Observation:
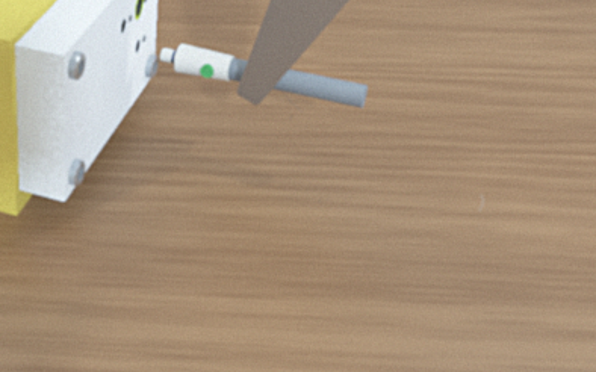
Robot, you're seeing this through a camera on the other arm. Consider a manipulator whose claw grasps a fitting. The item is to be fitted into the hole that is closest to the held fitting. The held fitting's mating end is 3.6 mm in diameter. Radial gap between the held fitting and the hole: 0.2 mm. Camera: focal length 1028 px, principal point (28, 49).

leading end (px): (162, 54)
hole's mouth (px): (137, 46)
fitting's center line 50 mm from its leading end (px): (347, 93)
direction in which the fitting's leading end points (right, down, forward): [-0.89, -0.20, 0.42]
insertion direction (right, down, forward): [-0.91, -0.19, 0.38]
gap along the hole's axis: 7.9 mm
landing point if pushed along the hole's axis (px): (135, 49)
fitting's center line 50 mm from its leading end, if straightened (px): (348, 91)
